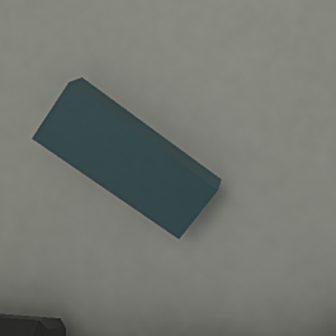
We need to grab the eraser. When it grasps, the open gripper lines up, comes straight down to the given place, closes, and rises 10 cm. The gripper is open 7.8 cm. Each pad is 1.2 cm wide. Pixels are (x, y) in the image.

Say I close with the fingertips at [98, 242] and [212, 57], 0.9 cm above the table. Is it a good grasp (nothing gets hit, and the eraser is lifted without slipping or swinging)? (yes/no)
yes
